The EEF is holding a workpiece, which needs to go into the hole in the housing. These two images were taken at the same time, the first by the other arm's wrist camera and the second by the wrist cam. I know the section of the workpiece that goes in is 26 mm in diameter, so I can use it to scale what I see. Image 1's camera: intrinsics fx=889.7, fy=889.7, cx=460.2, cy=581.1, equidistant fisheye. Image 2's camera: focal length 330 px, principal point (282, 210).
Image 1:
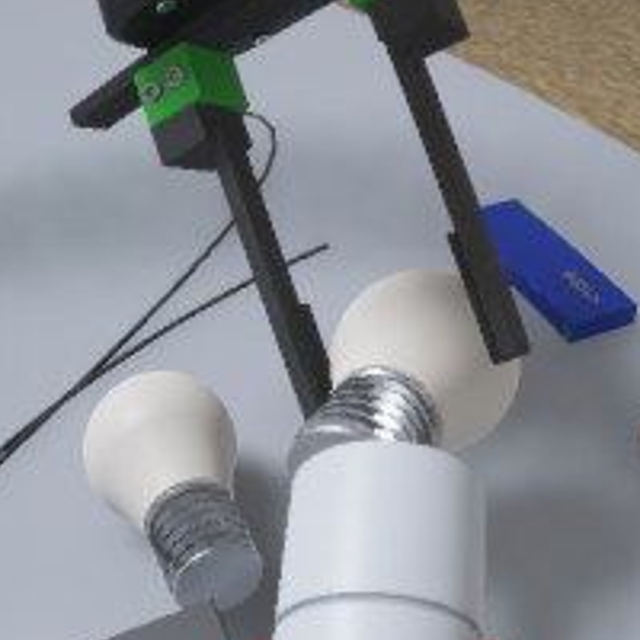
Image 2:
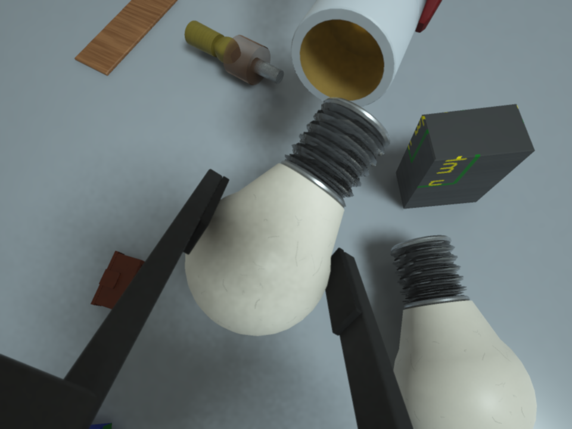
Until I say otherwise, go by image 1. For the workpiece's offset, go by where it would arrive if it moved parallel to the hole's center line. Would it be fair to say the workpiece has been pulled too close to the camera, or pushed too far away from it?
pushed

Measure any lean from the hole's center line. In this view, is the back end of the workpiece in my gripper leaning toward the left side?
No

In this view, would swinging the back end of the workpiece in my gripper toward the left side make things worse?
No

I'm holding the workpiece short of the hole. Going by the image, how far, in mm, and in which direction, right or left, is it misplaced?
9.0 mm, left

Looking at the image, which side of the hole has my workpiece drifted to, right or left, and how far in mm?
Left, 9.0 mm

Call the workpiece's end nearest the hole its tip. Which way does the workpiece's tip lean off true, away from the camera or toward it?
Toward

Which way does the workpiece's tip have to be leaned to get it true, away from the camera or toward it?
Away

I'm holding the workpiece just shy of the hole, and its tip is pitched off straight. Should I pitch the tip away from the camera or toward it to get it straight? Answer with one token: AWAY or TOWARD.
AWAY
